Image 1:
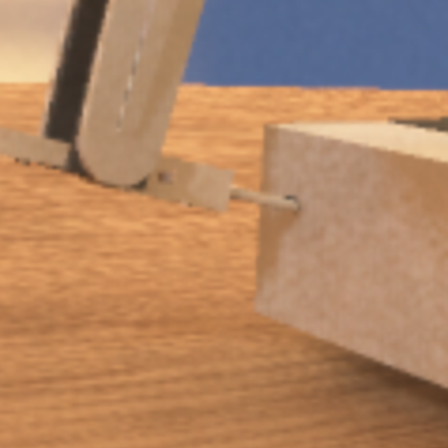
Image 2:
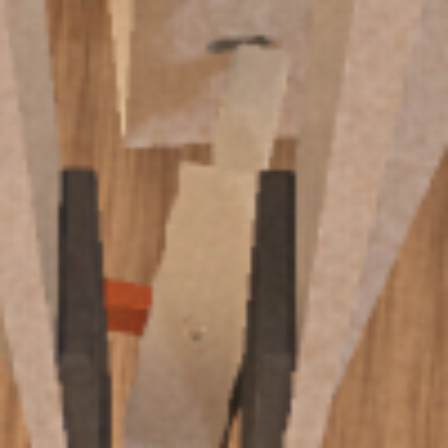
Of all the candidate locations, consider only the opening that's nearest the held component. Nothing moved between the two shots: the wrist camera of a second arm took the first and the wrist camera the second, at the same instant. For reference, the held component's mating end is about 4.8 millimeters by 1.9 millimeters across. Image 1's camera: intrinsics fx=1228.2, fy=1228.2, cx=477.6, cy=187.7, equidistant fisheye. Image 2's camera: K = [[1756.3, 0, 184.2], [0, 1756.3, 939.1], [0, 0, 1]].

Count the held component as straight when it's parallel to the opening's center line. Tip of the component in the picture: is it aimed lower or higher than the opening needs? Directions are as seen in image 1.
lower

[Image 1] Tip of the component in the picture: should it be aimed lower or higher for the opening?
higher

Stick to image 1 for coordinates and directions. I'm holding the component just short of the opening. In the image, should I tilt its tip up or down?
Up

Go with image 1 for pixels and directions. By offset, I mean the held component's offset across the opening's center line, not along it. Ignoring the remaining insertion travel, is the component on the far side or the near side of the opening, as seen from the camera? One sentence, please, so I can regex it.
It is on the near side.

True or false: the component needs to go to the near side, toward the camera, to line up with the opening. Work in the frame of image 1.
False

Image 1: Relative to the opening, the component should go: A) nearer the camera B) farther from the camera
B

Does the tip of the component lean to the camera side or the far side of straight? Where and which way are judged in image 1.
It leans to the camera side, by 15.3°.
